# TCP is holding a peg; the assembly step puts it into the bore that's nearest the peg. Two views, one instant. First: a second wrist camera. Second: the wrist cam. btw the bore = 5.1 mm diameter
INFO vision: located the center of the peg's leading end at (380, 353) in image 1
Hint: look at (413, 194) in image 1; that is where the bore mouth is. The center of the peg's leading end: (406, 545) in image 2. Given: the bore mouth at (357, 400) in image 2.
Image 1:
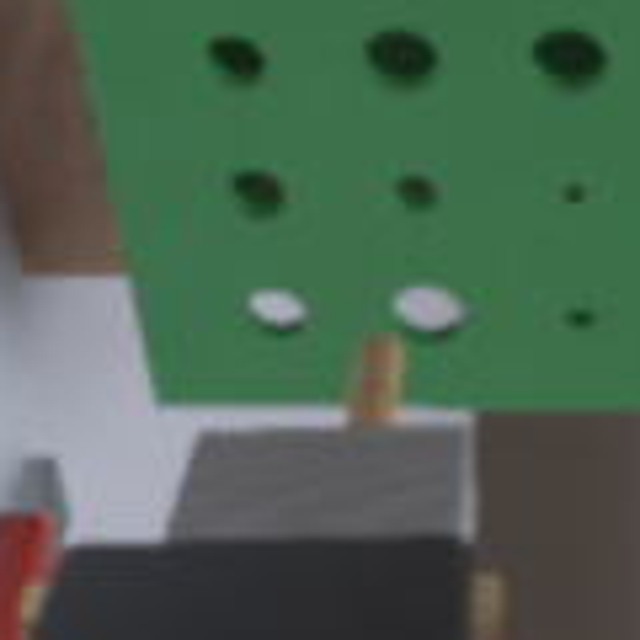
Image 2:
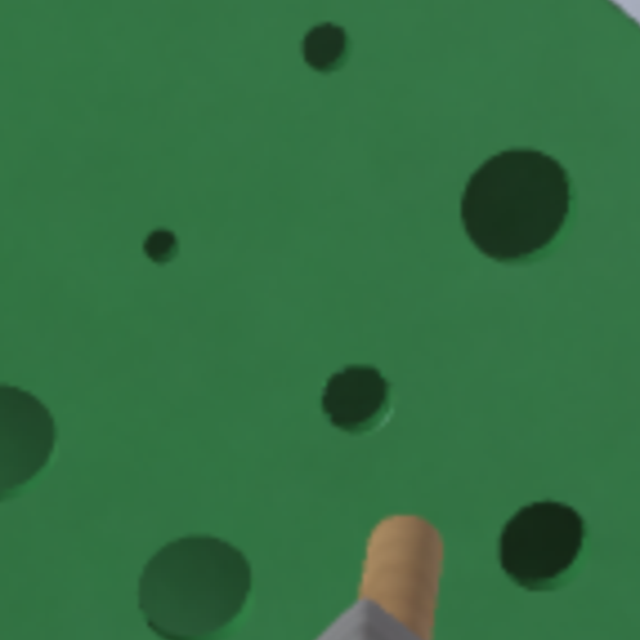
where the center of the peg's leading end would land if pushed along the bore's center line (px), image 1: (410, 175)
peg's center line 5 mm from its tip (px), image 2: (401, 579)
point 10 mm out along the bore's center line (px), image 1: (404, 250)
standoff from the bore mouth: 31 mm
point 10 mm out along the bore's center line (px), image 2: (380, 433)
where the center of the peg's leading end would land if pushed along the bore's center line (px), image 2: (334, 431)
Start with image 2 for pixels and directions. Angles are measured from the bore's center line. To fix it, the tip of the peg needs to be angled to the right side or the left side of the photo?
It needs to be angled to the left side.
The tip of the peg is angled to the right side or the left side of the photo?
It is angled to the right side.
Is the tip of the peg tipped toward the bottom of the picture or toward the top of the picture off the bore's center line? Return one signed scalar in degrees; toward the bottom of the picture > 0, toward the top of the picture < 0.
-9.2
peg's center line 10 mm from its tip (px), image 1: (373, 396)
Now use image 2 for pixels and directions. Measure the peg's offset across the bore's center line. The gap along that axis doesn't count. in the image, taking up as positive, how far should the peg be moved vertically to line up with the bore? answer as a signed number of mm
+2 mm
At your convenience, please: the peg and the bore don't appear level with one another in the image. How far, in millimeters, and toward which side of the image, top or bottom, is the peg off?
Toward the bottom, 2 mm
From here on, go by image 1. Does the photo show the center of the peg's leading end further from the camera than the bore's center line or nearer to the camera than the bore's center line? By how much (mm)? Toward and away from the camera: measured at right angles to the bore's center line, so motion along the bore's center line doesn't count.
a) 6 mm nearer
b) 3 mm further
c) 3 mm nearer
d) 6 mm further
c
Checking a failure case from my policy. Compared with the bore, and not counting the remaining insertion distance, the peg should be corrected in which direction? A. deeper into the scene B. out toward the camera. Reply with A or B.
A
